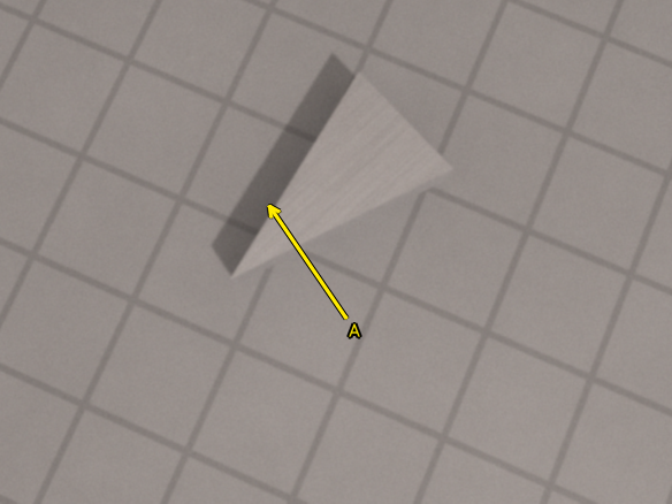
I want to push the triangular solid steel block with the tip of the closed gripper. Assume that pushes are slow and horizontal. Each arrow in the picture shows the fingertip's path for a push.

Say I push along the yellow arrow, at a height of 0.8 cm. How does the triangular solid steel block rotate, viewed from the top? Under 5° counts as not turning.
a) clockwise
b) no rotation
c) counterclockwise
a
